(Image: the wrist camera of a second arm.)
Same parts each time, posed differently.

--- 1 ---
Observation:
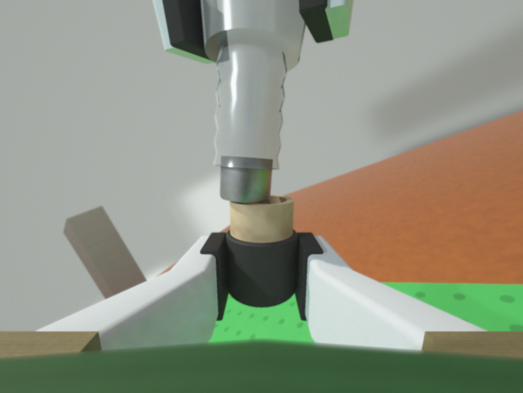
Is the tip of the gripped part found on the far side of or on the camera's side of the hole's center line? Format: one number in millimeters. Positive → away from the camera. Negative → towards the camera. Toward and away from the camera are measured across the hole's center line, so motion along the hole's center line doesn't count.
-1
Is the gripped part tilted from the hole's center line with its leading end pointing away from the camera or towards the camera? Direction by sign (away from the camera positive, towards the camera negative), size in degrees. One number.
0
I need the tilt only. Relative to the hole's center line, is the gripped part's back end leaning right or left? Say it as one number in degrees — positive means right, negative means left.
4

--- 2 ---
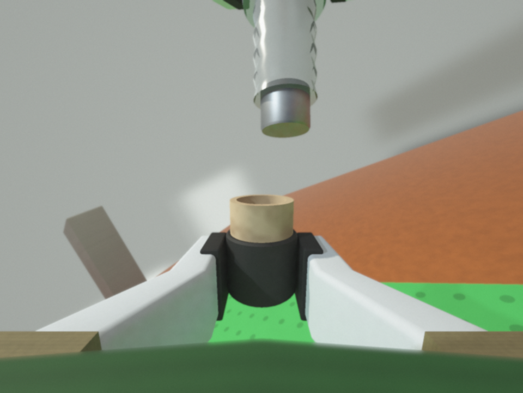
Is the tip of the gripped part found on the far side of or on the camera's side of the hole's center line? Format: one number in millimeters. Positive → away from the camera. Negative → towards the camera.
3
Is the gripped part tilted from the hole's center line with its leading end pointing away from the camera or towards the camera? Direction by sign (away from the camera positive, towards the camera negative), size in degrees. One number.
-10
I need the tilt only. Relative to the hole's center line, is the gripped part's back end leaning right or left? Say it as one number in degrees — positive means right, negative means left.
-1

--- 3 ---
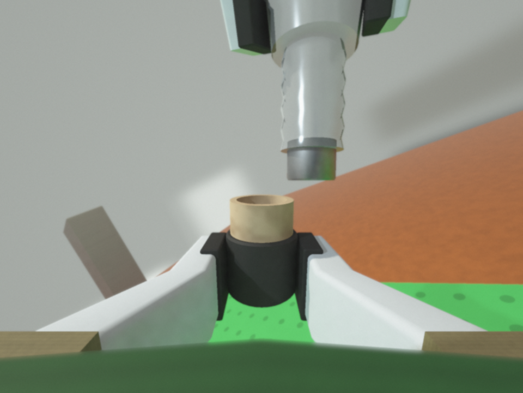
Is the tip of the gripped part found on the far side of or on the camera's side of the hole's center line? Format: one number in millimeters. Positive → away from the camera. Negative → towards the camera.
5
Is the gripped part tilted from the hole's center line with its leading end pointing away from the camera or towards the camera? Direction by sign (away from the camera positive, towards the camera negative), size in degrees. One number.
-5

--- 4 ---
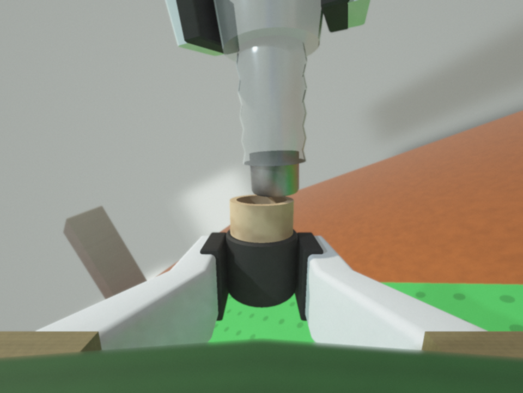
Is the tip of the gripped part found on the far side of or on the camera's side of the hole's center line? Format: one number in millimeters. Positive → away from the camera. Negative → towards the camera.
3
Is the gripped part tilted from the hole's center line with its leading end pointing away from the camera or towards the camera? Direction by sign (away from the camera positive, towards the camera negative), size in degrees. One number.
7
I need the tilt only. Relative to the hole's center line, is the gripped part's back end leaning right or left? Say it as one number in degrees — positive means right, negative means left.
-3

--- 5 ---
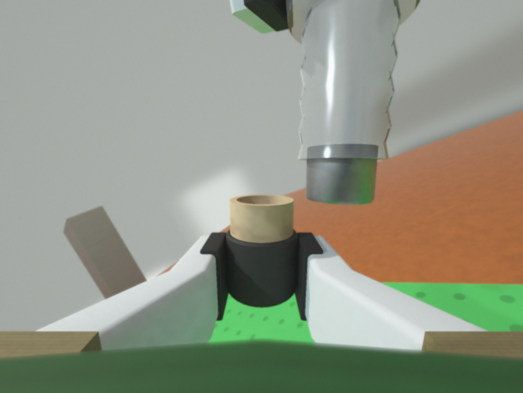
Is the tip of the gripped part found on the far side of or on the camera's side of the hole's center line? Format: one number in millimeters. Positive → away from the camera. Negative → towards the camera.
-13
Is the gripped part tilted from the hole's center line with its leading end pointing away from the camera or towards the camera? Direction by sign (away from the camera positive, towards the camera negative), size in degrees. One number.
-2
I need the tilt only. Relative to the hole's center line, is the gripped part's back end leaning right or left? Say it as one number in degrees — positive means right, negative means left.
0

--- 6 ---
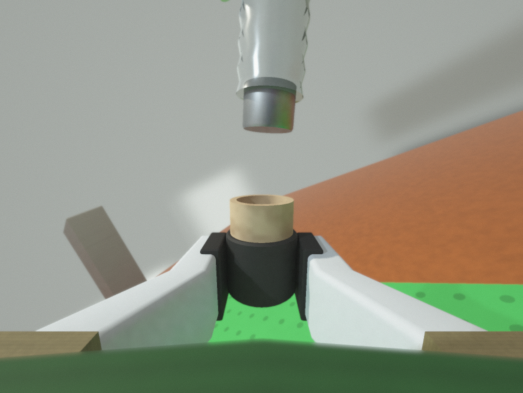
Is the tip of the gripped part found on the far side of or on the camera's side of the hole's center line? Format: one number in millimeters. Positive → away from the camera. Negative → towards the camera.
1
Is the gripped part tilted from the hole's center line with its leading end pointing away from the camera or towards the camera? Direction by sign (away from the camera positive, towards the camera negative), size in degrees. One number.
1
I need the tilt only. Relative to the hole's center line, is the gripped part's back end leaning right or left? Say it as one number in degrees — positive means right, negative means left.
3

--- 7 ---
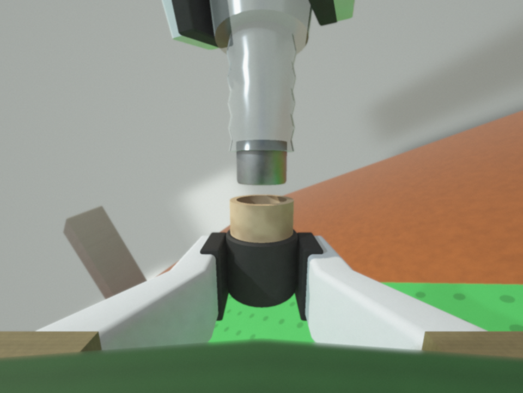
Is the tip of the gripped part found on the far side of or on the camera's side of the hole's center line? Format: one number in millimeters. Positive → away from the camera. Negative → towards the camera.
0
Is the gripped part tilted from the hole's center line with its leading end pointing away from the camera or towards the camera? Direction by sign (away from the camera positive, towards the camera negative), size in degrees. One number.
0
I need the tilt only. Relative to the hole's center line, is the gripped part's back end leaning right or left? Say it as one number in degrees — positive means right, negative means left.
0

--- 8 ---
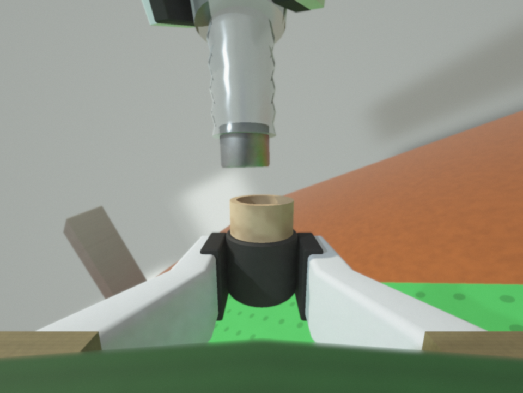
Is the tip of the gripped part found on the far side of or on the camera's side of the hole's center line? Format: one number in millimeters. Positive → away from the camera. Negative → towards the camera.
3
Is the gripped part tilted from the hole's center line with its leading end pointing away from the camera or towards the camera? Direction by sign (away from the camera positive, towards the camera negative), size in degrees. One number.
-1
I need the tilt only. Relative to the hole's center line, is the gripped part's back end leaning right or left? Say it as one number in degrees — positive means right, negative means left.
-1
